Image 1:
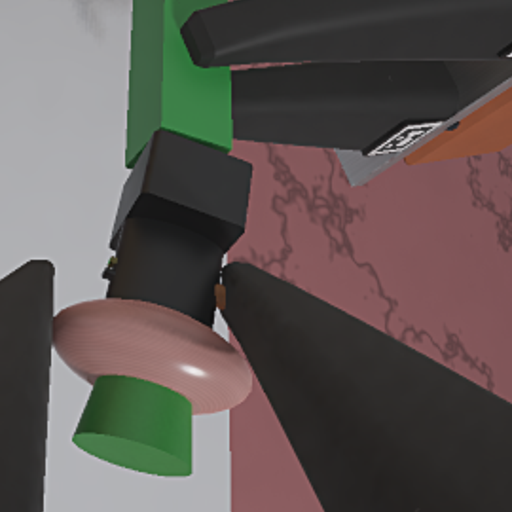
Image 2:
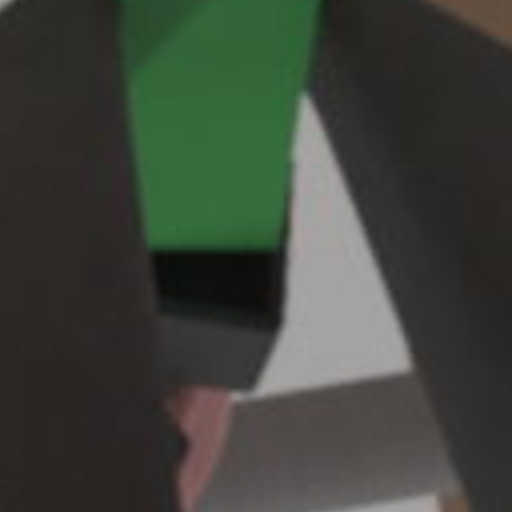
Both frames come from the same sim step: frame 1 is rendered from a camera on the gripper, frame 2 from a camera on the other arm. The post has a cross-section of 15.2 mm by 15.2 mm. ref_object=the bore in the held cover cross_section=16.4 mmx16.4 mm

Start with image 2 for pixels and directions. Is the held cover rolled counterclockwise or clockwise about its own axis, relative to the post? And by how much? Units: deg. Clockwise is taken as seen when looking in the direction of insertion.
Counterclockwise, 7.9°
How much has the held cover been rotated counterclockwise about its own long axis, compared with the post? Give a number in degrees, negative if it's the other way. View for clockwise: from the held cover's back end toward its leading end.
7.9
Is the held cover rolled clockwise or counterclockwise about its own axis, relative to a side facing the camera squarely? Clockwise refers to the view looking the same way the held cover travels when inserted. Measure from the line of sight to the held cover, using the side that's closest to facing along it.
Clockwise
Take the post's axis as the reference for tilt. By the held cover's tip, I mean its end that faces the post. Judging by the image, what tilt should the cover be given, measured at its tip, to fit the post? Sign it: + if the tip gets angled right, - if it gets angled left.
-4.8°
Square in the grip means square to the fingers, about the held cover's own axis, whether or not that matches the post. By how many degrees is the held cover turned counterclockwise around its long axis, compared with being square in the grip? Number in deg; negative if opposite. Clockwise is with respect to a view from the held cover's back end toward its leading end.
-15.0
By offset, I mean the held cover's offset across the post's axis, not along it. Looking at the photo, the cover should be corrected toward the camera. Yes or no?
No
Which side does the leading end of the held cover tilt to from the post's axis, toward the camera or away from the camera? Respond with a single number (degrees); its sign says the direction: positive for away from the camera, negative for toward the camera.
-10.4
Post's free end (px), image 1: (177, 158)
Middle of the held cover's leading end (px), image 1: (185, 176)
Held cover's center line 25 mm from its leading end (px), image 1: (165, 283)
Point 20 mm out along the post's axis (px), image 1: (175, 249)
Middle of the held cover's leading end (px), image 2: (188, 223)
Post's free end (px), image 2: (189, 184)
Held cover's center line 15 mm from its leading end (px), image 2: (169, 291)
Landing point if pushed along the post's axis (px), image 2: (190, 199)
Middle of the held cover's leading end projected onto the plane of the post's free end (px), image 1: (185, 161)
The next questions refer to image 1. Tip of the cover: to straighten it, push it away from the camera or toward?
Toward
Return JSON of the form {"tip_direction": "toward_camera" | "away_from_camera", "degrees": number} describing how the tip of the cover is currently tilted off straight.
{"tip_direction": "away_from_camera", "degrees": 8.4}
